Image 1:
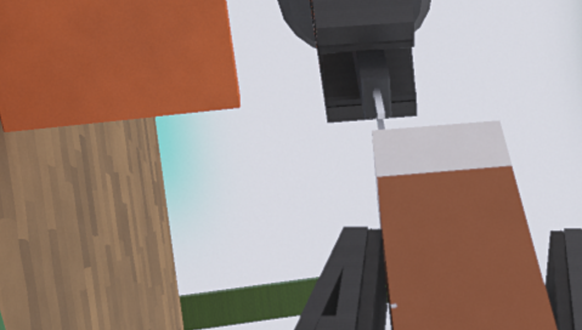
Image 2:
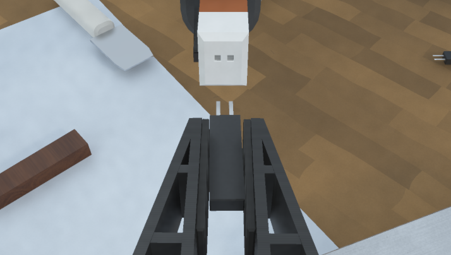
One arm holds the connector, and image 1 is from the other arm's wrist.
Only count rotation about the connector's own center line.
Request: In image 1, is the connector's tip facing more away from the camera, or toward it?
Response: toward
